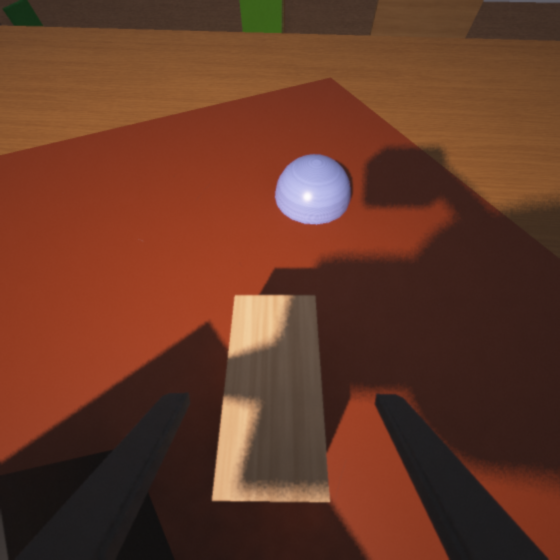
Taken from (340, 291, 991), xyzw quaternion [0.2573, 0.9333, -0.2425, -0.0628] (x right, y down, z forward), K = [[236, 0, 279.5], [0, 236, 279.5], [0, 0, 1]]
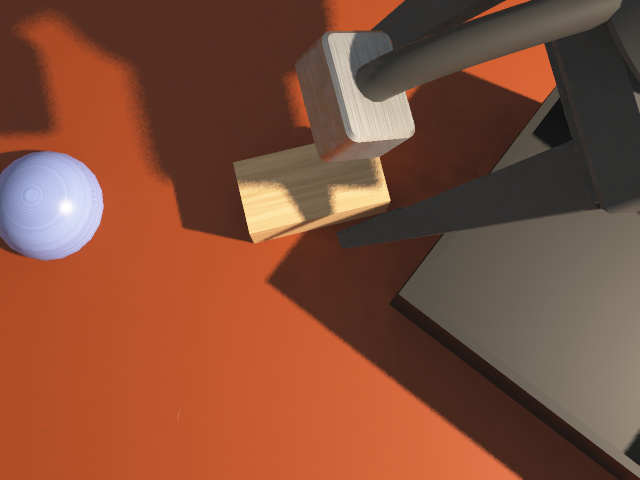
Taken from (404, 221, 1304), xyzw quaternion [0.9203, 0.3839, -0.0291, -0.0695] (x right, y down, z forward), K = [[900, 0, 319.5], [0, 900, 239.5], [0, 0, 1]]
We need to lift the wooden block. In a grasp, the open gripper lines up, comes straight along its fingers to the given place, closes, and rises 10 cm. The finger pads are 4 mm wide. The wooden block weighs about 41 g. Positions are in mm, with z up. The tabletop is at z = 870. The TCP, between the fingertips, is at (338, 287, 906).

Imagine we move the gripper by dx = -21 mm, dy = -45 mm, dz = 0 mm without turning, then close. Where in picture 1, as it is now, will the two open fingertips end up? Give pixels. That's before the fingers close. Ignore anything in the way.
(198, 267) and (339, 267)

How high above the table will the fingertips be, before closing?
36 mm

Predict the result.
The fingers miss it, and close on air.

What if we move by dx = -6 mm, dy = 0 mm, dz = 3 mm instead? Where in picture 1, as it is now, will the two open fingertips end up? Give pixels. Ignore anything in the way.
(204, 386) and (392, 387)

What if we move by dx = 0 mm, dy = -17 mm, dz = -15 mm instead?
(187, 359) and (333, 359)

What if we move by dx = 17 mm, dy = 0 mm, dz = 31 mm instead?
(53, 439) and (363, 441)

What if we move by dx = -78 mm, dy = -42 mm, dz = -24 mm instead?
(308, 250) and (415, 250)

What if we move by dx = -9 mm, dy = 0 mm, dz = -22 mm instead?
(228, 388) and (372, 388)

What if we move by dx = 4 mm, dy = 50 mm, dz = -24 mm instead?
(257, 557) and (444, 559)

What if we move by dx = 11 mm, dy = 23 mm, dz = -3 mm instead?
(185, 496) and (396, 497)

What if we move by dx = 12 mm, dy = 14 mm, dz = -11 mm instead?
(181, 462) and (363, 463)
